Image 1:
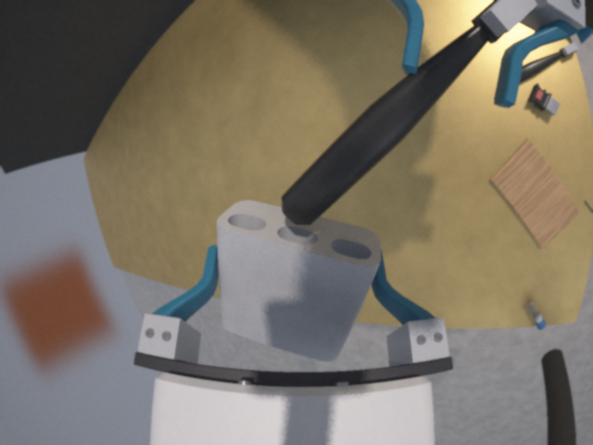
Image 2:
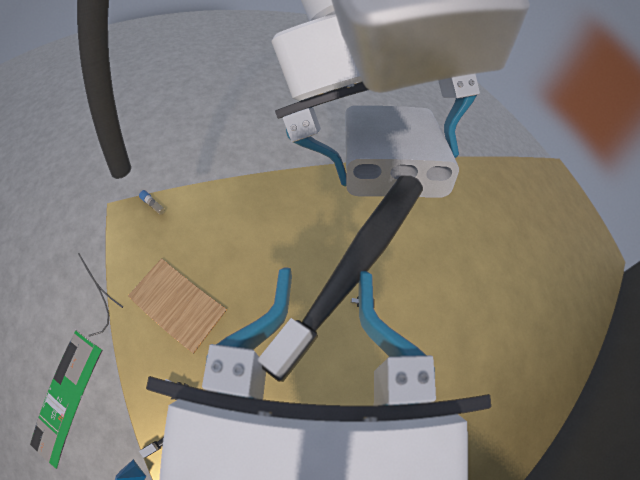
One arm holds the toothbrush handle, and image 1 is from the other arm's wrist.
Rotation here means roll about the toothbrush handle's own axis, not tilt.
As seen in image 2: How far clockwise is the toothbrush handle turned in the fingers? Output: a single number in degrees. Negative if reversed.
-6.3
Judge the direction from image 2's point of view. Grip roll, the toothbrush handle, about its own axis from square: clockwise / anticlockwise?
Anticlockwise
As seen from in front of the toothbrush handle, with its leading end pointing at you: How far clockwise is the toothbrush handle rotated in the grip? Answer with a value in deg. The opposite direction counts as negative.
6.3
